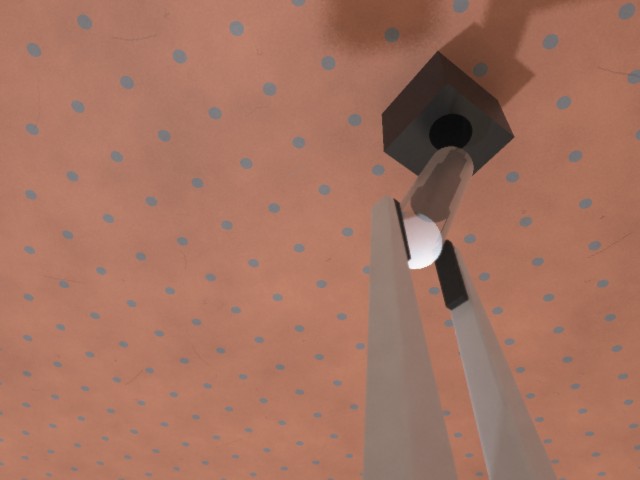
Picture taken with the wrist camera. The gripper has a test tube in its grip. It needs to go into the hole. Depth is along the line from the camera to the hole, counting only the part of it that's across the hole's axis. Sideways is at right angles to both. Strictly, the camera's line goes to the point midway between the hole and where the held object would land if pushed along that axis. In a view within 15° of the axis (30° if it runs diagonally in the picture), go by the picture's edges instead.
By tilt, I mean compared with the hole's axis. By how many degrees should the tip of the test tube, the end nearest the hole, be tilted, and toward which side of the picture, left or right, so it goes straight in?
11.2° to the left

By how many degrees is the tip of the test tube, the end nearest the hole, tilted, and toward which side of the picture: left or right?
11.2° to the right

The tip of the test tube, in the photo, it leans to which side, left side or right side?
right

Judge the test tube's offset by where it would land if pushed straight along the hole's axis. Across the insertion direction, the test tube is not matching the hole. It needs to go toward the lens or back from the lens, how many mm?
Toward the lens, 4 mm.

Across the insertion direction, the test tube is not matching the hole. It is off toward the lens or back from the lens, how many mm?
Back from the lens, 4 mm.

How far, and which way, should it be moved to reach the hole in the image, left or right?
3 mm right

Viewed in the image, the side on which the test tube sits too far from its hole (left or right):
Left

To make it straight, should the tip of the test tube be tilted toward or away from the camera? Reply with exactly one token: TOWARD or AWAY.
TOWARD

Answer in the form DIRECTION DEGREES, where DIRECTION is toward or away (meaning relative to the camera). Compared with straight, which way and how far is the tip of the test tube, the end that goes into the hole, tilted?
away 19.0

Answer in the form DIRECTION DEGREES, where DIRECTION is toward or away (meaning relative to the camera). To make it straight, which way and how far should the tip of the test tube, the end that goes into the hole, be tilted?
toward 19.0
